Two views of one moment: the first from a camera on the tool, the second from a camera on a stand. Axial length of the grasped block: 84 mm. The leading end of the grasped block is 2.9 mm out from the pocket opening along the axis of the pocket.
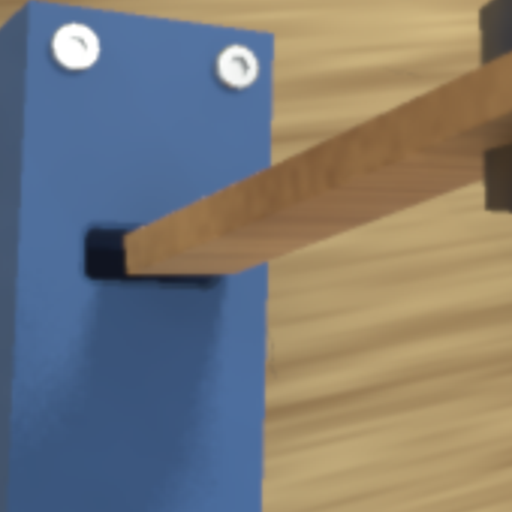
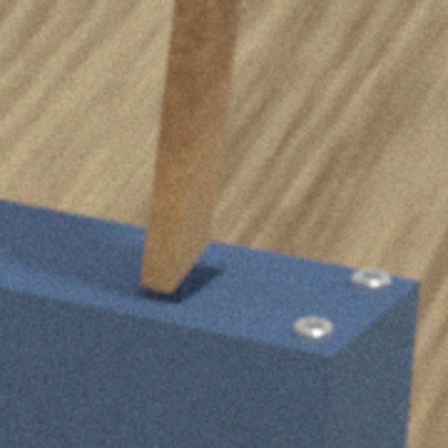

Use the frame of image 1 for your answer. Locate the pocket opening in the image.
[152, 256]

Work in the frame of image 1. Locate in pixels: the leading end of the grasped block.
[180, 255]

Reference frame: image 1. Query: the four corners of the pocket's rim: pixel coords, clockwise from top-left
[87, 226], [216, 234], [215, 284], [84, 279]

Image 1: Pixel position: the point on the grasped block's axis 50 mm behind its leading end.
[411, 157]

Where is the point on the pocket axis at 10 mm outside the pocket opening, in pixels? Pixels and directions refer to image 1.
[177, 250]

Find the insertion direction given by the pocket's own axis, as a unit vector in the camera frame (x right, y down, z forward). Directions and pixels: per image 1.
[-0.52, 0.09, 0.85]

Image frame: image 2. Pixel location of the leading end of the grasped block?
[174, 267]

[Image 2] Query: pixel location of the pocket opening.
[181, 279]

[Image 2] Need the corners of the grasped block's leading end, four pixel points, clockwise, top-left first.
[180, 240], [204, 248], [168, 294], [144, 287]

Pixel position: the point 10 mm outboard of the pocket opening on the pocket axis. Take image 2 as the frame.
[184, 216]

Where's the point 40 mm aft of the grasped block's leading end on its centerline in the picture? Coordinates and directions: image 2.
[204, 30]

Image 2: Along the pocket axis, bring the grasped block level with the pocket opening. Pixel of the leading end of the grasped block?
[173, 285]

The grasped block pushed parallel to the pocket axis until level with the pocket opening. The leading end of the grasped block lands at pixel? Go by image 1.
[172, 257]

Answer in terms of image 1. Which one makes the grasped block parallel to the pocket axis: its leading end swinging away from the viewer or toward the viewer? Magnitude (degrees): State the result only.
away, 10°

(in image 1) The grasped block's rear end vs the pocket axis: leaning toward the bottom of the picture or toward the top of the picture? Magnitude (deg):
up, 6°

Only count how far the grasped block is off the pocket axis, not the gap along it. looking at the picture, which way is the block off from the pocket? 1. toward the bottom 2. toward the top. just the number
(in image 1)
1

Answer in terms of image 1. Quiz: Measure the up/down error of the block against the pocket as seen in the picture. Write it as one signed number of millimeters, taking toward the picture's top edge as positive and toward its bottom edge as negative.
-0.7 mm

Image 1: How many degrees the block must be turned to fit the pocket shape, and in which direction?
4° clockwise

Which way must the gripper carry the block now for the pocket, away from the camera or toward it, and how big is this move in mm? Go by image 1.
Toward the camera, 2.5 mm.

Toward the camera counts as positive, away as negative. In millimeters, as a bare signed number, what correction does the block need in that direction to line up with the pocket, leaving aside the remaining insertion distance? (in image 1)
2.5
